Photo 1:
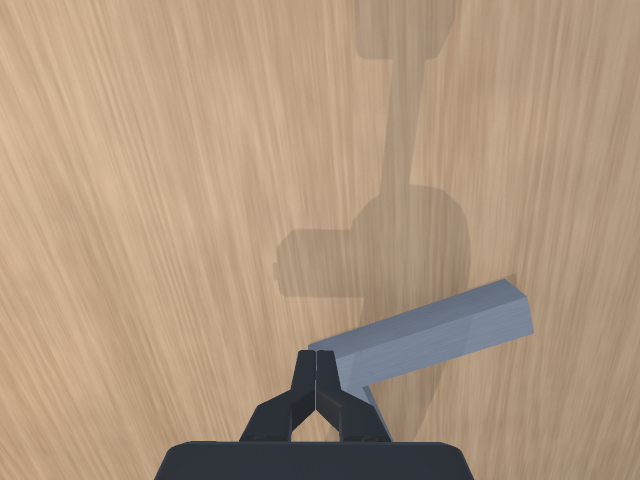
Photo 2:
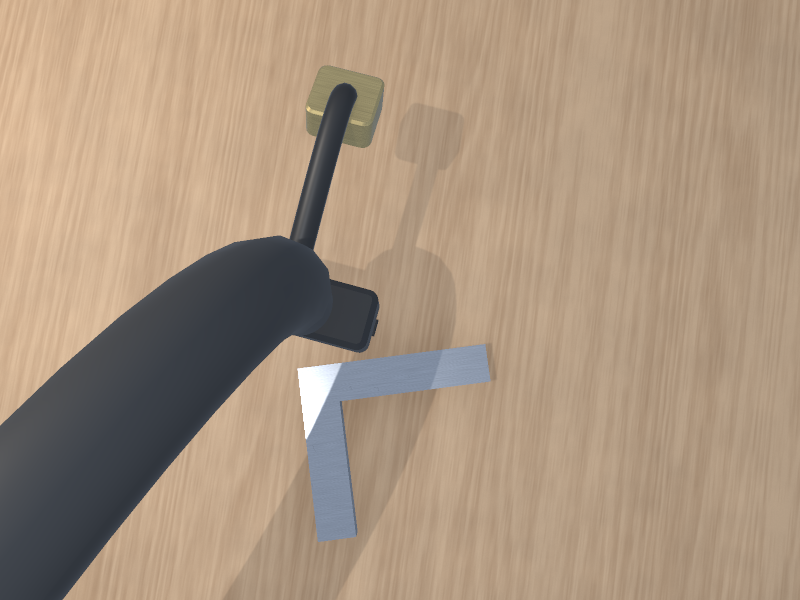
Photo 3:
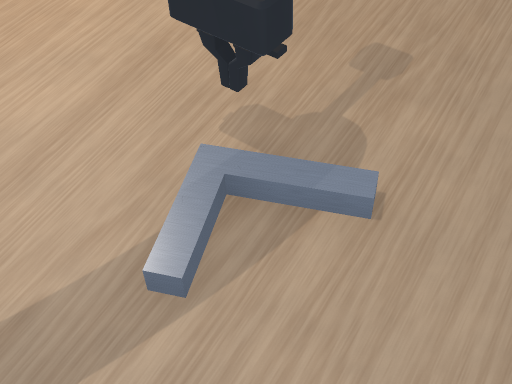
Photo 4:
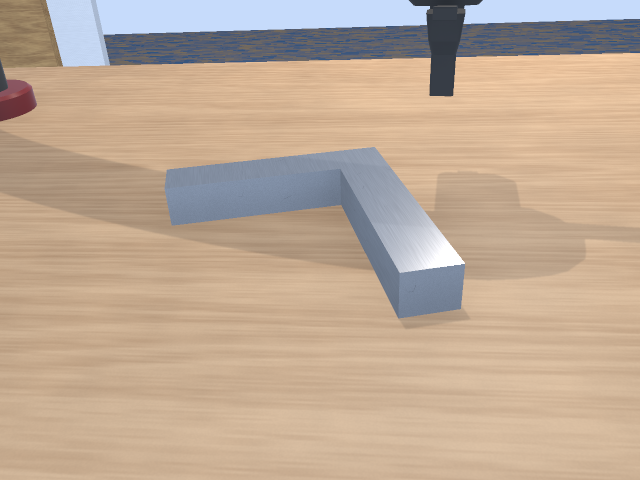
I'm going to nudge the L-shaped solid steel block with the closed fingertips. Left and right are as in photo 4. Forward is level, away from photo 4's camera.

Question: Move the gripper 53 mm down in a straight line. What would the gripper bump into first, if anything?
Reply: Nothing
